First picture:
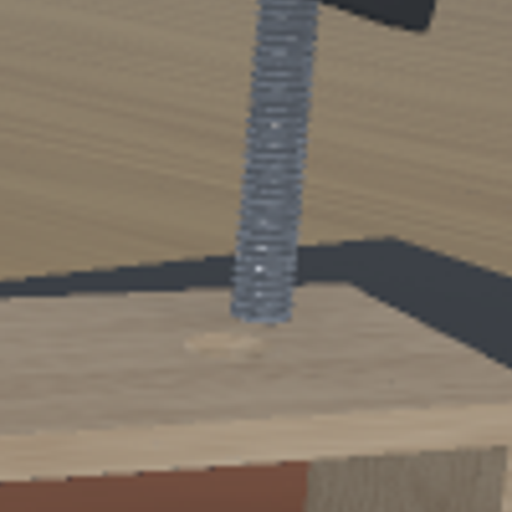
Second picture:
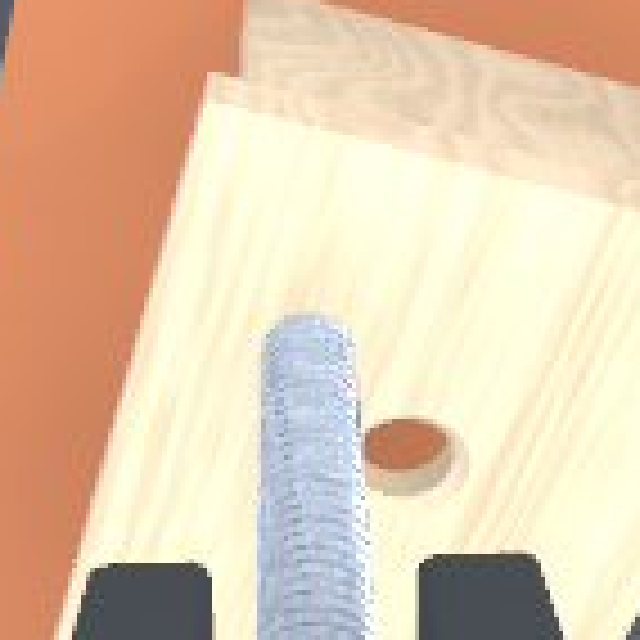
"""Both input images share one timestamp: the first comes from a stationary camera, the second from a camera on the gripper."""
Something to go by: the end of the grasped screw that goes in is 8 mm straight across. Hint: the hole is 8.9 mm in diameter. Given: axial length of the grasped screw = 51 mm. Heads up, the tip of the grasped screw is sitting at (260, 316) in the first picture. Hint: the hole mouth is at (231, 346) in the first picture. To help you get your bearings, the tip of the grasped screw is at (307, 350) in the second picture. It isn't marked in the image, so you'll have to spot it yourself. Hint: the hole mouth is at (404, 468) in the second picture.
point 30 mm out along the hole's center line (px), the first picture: (253, 97)
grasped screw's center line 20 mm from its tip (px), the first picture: (274, 158)
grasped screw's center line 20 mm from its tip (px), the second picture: (312, 509)
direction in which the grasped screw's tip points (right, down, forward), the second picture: [-0.02, -0.58, 0.82]
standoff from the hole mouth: 0.2 mm
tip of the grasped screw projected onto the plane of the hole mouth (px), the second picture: (307, 349)
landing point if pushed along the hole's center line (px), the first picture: (260, 317)
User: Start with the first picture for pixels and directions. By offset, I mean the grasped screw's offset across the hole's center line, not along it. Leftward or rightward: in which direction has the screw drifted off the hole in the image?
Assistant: Rightward
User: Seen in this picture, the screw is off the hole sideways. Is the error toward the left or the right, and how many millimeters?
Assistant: Toward the right, 3.2 mm
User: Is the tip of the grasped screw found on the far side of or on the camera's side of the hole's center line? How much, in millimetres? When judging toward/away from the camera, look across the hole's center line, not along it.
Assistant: far side, 14.9 mm
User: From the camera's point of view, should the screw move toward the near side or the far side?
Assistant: Toward the near side.
